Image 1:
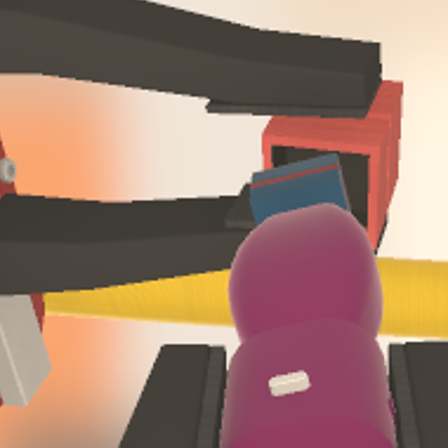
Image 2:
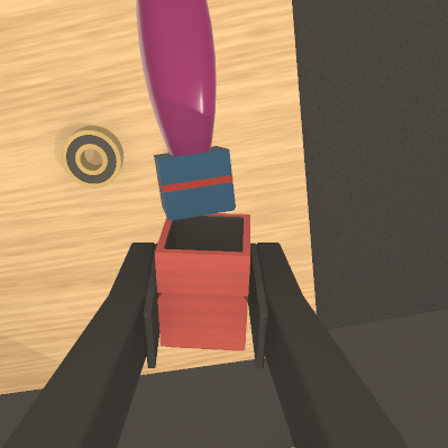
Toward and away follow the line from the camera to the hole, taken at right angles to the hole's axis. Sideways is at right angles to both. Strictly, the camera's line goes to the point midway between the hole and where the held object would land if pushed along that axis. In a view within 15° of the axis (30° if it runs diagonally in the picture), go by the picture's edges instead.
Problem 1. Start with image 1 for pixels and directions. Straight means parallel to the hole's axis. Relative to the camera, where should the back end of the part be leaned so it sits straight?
Away from the camera
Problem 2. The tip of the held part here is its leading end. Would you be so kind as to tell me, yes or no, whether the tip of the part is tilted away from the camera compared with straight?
Yes
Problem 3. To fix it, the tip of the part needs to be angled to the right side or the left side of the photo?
It needs to be angled to the right side.
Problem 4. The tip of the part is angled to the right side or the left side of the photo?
It is angled to the left side.
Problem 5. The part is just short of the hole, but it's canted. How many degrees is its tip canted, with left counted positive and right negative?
+9°
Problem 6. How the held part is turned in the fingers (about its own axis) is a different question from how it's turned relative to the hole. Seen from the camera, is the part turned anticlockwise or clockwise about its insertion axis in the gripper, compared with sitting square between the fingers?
Anticlockwise
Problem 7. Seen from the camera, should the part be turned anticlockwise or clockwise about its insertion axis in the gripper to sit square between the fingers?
Clockwise
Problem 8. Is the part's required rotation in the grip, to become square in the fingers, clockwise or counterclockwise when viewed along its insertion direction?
Clockwise
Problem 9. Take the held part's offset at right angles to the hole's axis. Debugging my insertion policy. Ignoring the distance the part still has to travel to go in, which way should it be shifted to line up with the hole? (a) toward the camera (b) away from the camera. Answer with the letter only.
b
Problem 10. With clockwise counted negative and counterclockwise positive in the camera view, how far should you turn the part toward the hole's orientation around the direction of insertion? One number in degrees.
-15°
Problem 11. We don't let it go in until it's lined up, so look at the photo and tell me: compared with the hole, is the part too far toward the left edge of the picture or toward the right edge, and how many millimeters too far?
Toward the left edge, 1.7 mm
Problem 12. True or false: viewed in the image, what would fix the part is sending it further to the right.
True
